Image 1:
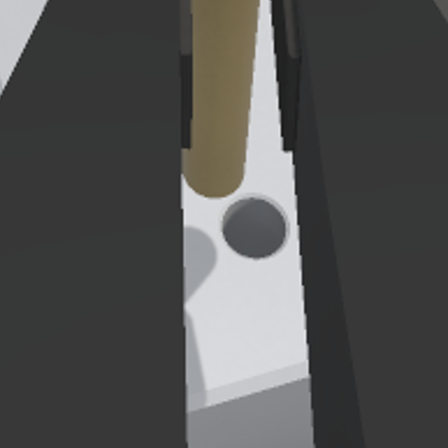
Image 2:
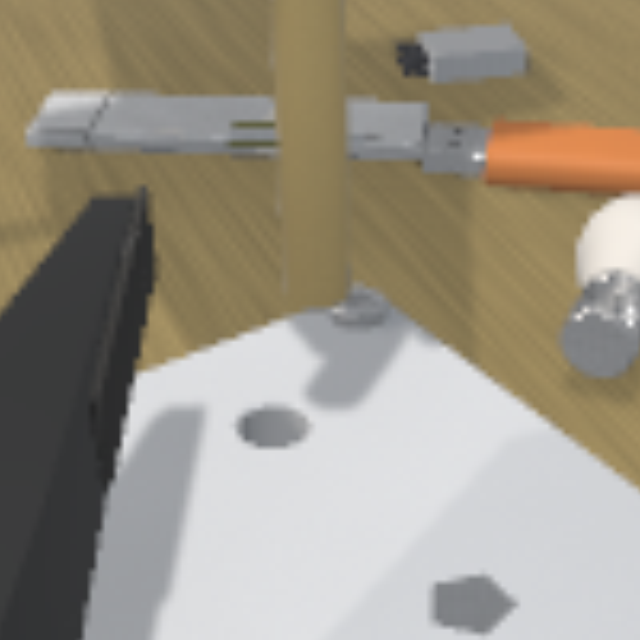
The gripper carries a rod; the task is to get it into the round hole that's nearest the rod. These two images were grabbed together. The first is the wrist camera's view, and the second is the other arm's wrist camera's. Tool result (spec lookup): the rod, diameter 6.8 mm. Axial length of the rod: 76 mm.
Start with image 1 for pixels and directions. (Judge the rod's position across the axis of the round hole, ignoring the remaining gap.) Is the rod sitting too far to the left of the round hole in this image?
Yes

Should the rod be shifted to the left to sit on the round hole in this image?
No

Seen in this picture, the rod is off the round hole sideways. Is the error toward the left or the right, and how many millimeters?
Toward the left, 5.0 mm
